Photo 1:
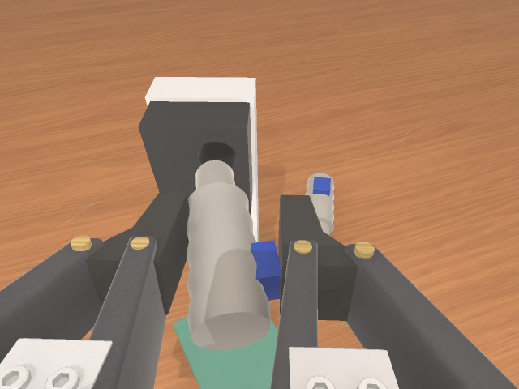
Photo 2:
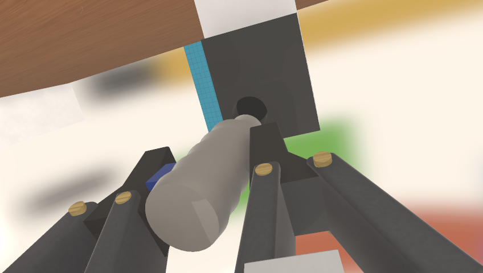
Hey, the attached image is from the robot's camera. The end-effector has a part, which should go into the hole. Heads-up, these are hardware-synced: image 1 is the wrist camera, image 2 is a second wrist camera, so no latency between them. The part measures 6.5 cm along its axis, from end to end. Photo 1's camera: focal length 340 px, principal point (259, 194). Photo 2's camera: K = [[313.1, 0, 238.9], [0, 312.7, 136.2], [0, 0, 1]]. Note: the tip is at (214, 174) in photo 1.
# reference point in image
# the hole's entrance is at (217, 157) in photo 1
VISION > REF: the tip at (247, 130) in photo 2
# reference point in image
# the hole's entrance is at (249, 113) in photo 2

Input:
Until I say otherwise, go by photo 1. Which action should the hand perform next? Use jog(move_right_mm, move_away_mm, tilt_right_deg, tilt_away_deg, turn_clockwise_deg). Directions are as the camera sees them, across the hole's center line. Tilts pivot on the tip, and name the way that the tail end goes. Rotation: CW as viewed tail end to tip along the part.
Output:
jog(-0.1, 4.1, -10, 6, 0)
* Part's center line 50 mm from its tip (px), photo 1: (226, 283)
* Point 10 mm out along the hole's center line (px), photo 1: (214, 172)
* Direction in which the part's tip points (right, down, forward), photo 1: [-0.16, -0.67, 0.72]
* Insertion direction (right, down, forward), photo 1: [0.03, -0.73, 0.69]
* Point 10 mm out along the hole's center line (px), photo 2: (248, 118)
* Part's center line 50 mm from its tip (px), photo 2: (203, 188)
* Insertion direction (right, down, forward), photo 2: [0.11, -0.27, 0.96]
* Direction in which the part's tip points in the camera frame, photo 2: [0.28, -0.37, 0.89]
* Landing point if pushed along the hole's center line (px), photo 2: (249, 122)
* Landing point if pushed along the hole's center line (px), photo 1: (219, 150)

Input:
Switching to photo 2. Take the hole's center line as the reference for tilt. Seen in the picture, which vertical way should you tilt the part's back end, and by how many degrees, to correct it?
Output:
Up, 6°

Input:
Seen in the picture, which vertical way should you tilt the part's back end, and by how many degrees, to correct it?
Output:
Up, 6°
